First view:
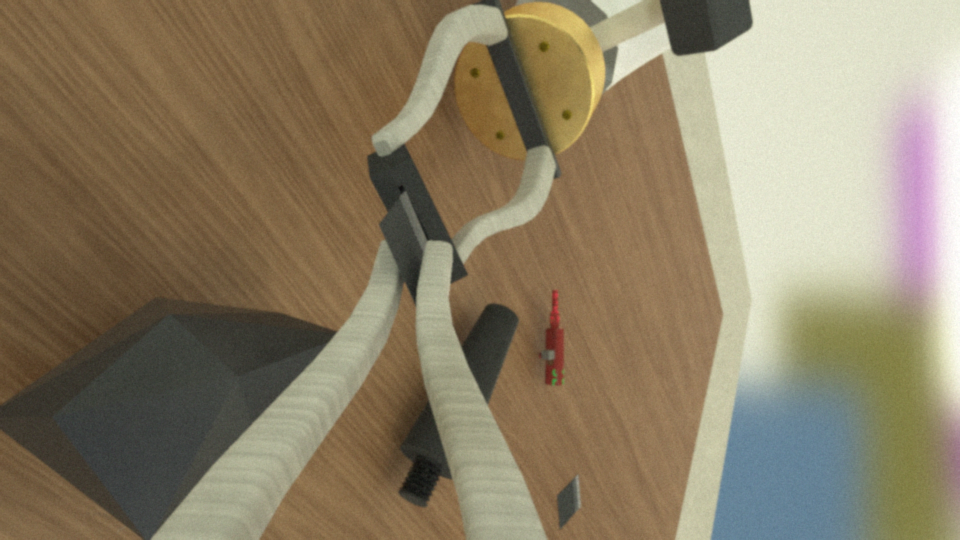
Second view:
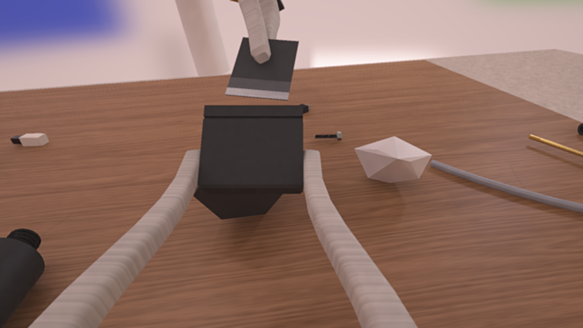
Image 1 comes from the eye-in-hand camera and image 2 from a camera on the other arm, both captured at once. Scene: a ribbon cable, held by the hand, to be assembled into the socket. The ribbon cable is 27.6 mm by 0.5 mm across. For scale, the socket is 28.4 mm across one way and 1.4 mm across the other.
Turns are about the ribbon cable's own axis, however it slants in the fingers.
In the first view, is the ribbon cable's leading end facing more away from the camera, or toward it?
Away
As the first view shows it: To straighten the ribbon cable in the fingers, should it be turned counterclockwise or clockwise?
Clockwise
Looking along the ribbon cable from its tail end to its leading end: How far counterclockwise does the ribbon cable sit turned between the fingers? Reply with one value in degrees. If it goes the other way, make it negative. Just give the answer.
23
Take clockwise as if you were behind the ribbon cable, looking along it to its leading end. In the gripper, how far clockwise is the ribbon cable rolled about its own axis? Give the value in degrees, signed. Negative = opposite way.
-23
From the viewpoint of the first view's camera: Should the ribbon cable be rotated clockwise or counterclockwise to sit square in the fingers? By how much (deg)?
Clockwise, 23 deg
